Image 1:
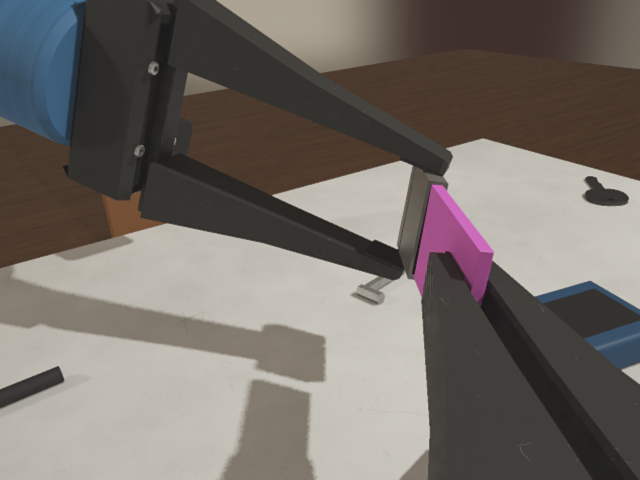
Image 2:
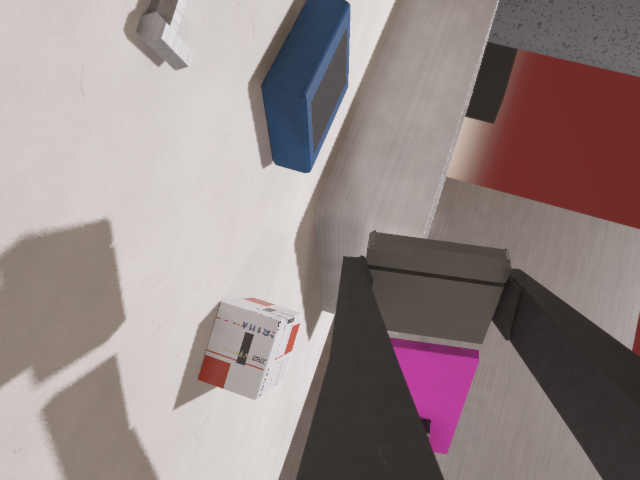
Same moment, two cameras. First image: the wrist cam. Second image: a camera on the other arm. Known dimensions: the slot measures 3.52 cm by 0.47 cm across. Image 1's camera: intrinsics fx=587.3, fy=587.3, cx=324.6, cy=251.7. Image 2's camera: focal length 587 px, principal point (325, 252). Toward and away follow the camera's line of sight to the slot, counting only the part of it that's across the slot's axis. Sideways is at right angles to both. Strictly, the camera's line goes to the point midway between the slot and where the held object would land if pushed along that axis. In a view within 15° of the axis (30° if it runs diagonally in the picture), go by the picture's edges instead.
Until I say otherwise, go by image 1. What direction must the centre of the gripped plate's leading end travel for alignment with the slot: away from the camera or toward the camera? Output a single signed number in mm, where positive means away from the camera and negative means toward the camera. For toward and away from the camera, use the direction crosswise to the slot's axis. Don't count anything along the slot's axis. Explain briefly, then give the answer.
Image 1: tip at (427, 233), slot at (427, 232)
Image 2: tip at (423, 346), slot at (419, 326)
Let g be the gap along the axis, d the offset away from image 1's camera, and s the offset to the right in image 1
s ≈ 0.0 mm
In image 1 it looks 0.3 mm out along the axis: 0.42 g + 0.91 d = 0.3
In image 2 it looks 5.6 mm out along the axis: 0.68 g - 0.3 d - 0.67 s = 5.6
Solving: g = 7.0 mm, d = -2.9 mm
=> +2.9
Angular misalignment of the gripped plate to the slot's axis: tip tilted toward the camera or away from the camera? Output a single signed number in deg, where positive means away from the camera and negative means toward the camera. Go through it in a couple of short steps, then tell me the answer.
If it were straight, the gripped plate would be seen about 25° from end-on
It's seen about 24° from end-on
Its rear end leans 25 - 24 = 1° toward the camera, so its tip points away from the camera
=> +1
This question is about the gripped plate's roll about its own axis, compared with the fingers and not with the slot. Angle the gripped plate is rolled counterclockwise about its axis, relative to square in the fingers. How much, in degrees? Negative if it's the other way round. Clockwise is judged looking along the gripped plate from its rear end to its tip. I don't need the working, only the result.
-1
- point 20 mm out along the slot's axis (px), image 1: (438, 256)
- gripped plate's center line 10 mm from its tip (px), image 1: (433, 244)
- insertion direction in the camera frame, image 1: [-0.02, -0.41, 0.91]
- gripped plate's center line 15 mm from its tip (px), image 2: (416, 375)
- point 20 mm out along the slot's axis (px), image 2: (408, 367)
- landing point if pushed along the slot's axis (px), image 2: (427, 331)
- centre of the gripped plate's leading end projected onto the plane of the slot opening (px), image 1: (424, 225)
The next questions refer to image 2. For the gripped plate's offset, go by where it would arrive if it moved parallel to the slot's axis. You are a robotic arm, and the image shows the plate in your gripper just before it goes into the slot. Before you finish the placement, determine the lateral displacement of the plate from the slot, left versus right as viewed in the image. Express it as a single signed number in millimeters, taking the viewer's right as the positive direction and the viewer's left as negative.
+2.7 mm
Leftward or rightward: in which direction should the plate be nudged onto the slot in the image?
Leftward
